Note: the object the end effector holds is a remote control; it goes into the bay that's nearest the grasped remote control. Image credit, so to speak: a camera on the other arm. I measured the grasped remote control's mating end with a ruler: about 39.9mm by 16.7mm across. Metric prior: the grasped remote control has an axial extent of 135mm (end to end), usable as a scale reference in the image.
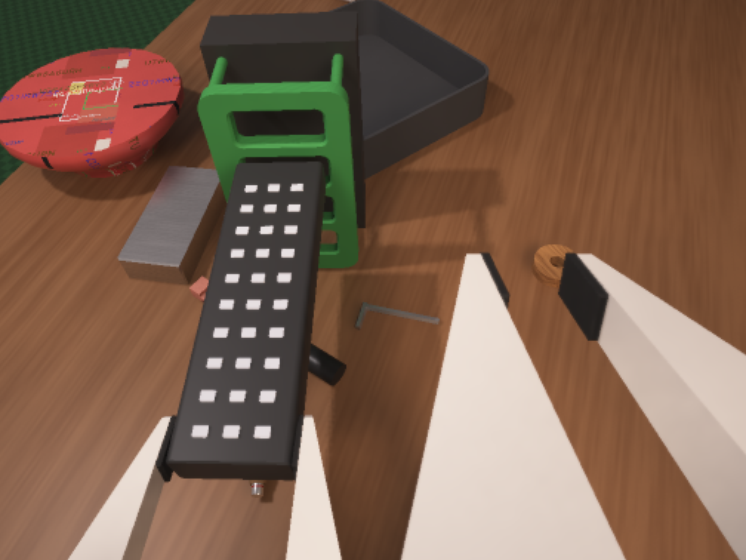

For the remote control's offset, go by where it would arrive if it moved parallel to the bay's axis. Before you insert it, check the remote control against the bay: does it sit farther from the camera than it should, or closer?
Closer
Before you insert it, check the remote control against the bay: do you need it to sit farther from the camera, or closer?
Farther
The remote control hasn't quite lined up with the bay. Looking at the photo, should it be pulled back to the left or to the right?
It should be pulled back to the right.
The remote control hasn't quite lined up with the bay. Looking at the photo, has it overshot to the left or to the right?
It has overshot to the left.
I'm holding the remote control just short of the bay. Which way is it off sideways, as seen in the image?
Left.
